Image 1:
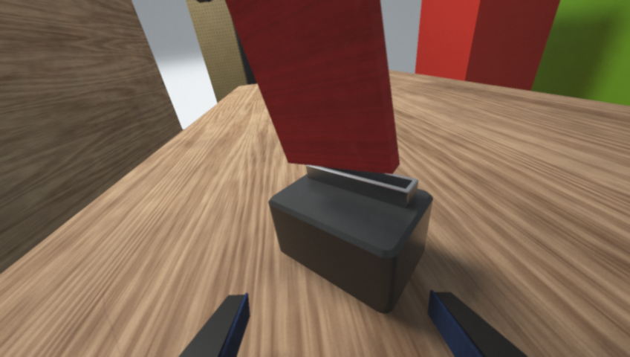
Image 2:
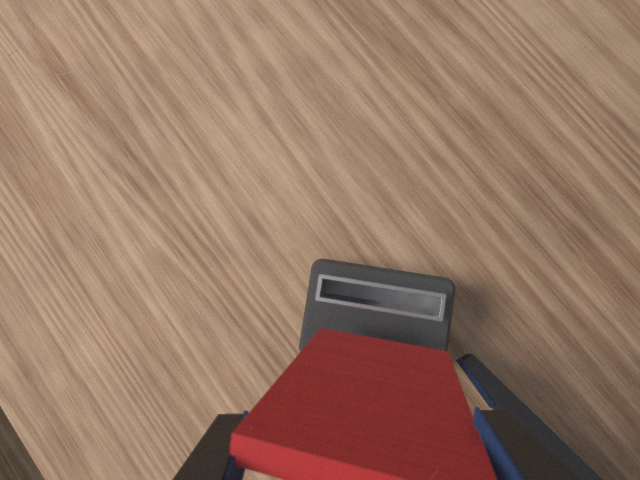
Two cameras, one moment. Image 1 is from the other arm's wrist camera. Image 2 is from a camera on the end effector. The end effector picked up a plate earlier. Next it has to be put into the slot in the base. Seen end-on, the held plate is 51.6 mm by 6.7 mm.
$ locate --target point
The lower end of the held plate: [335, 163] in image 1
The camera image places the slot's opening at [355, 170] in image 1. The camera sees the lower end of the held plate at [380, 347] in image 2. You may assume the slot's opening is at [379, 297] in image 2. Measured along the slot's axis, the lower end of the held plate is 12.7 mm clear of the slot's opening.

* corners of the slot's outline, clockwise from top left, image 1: [309, 163], [319, 158], [412, 179], [405, 188]
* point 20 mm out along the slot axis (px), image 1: [354, 132]
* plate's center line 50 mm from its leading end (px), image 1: [297, 26]
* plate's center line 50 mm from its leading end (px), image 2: [369, 405]
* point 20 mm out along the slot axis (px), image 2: [383, 301]
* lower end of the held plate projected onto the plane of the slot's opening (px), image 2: [378, 340]
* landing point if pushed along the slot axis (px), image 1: [337, 189]
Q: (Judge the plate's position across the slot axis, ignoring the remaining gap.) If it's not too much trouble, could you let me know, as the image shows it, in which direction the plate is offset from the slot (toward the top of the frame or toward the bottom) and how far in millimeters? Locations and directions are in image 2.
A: Toward the bottom of the frame, 19 mm
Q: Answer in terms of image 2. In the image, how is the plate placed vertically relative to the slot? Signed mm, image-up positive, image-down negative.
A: -19 mm
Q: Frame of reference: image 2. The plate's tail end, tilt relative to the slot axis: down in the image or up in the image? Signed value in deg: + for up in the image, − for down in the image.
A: -6
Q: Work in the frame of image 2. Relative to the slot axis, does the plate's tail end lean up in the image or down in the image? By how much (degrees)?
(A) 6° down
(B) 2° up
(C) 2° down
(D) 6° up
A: A
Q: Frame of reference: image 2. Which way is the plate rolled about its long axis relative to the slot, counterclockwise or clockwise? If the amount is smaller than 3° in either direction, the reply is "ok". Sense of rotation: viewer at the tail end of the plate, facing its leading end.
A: ok
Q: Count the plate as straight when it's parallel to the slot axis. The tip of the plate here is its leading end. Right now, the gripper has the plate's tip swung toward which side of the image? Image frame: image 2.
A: Right
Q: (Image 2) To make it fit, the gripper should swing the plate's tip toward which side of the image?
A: Left
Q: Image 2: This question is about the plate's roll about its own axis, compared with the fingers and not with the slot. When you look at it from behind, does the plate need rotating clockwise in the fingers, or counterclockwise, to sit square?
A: counterclockwise
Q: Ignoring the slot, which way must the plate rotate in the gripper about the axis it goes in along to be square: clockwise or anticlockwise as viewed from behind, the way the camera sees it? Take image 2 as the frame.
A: anticlockwise
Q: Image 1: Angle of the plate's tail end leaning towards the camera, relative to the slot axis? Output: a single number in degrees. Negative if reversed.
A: 2
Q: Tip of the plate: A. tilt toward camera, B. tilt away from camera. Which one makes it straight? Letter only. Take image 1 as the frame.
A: A
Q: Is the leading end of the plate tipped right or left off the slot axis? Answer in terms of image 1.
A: right
